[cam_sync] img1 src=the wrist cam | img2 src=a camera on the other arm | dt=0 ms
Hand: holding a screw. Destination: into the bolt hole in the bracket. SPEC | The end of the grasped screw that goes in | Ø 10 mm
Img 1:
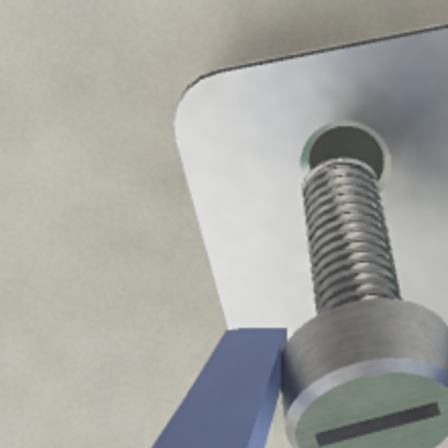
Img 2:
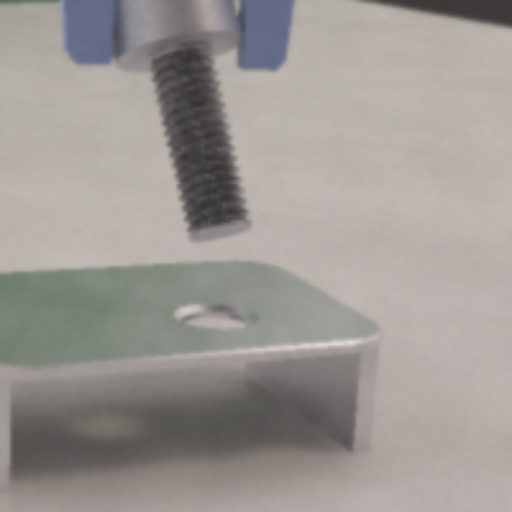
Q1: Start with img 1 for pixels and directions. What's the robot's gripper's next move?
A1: Tilt the screw's back end 16.8° to the left and 21.1° toward the viewer, pivoting on its tip. Move the screw 1.7 mm away from the viewer. Then guide it straight in.
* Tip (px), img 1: (339, 184)
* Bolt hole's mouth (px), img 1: (346, 164)
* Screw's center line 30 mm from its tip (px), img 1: (370, 376)
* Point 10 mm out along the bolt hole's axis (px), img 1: (339, 188)
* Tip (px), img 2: (221, 234)
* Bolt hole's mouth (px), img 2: (216, 316)
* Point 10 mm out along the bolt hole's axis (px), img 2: (220, 250)
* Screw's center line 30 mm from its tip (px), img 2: (175, 34)
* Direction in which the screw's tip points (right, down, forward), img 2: [0.22, 0.97, -0.02]
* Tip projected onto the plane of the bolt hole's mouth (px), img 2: (216, 319)
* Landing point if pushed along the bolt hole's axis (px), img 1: (348, 153)
